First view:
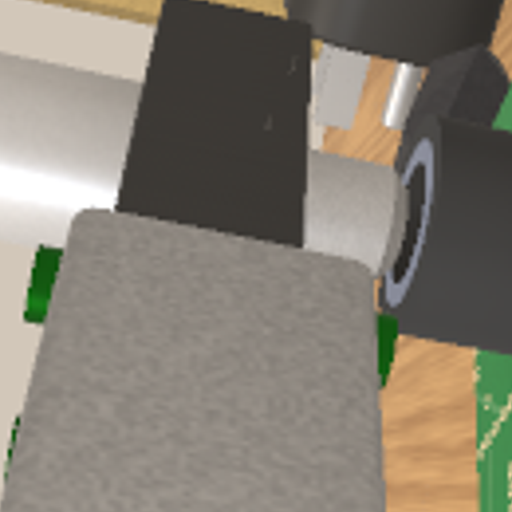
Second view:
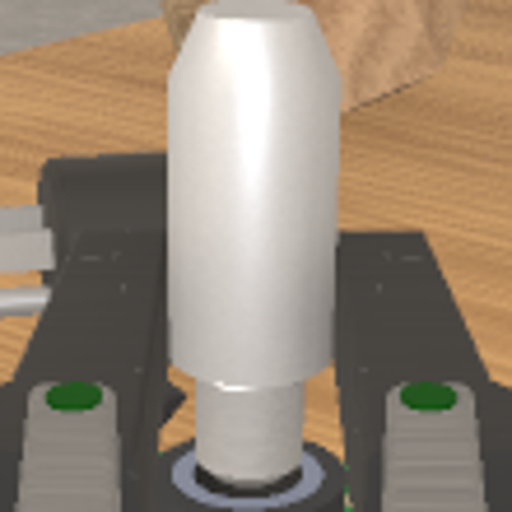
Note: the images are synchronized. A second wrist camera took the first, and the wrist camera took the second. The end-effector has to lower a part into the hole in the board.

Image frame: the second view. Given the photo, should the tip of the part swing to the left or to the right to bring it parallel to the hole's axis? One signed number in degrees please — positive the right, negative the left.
0

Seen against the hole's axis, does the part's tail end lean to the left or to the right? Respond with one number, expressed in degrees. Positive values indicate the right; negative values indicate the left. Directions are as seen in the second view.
0

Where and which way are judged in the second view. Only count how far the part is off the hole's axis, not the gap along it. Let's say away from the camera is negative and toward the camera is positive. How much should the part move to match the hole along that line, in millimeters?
-1 mm

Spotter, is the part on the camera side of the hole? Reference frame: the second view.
Yes

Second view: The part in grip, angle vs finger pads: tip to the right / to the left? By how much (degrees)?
Left, 1°

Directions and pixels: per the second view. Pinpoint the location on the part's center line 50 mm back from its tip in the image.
(255, 23)

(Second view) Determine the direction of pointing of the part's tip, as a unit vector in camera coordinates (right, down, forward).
[-0.02, 0.94, 0.33]

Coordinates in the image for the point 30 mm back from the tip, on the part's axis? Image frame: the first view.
(94, 166)

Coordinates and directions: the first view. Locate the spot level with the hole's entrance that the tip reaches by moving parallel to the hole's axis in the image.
(409, 231)

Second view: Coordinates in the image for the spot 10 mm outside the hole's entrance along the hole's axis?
(248, 392)

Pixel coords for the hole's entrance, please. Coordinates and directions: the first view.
(408, 222)

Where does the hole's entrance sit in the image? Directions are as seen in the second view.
(247, 473)

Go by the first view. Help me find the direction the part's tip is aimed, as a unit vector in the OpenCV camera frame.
[0.96, 0.20, 0.18]

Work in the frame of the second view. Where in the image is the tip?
(248, 468)

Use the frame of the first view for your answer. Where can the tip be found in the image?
(396, 229)

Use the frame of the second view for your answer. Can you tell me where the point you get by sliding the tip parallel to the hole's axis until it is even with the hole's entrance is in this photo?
(248, 479)

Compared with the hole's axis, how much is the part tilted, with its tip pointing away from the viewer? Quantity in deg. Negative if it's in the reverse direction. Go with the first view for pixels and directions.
1
